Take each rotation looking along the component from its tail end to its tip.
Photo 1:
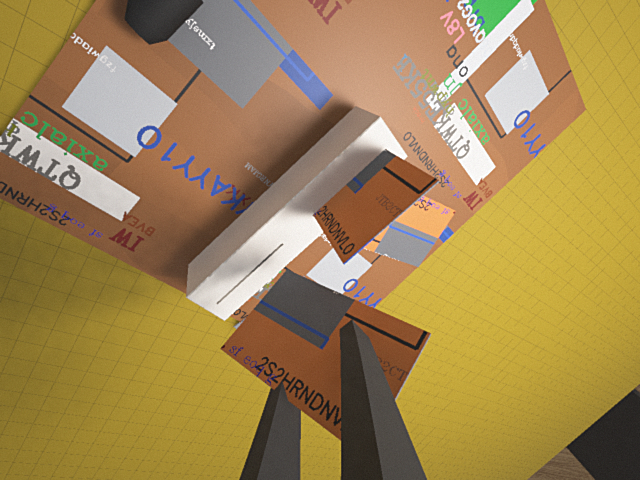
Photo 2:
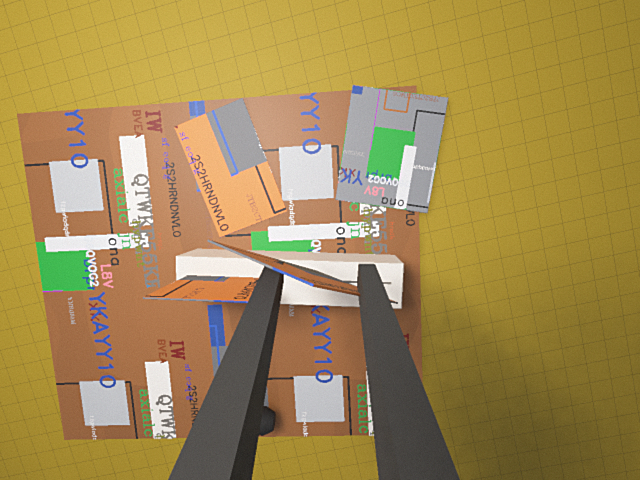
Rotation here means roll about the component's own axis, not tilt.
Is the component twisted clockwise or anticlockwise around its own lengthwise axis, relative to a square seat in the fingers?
Clockwise
